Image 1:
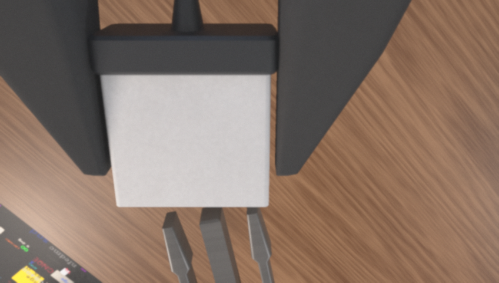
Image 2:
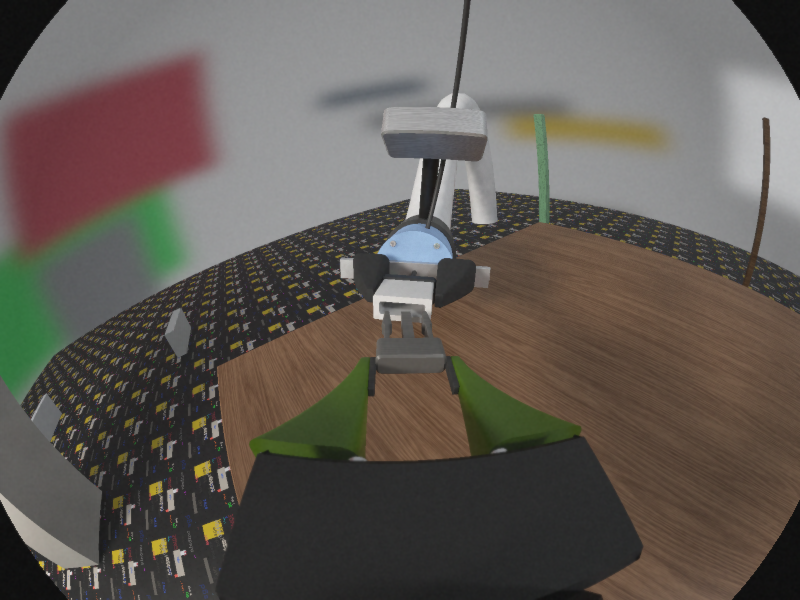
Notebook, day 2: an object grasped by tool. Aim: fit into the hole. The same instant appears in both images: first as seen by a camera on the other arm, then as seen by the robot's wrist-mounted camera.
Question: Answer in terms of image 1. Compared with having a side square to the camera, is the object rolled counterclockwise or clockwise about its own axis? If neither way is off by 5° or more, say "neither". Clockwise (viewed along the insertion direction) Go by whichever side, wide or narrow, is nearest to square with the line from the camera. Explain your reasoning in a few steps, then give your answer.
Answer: Across its tip, its midline runs from (164, 220) to (257, 205)
Square to the camera, that would run from (163, 226) to (255, 200)
So it's rolled about 12° counterclockwise
Answer: counterclockwise
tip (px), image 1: (210, 212)
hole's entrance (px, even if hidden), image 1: (195, 190)
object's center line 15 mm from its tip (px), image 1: (223, 261)
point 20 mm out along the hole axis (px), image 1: (199, 260)
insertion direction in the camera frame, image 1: [0.00, -0.92, -0.38]
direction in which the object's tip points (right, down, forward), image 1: [-0.19, -0.90, -0.40]
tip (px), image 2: (405, 317)
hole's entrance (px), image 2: (401, 309)
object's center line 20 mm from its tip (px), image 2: (407, 335)
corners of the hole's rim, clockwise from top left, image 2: (379, 301), (425, 304), (424, 317), (379, 313)
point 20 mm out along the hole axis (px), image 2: (396, 325)
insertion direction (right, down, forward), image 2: [0.15, -0.38, 0.91]
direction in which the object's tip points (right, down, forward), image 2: [-0.04, -0.41, 0.91]
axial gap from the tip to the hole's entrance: 6.9 mm
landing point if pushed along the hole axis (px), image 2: (407, 311)
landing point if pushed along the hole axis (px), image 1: (209, 187)
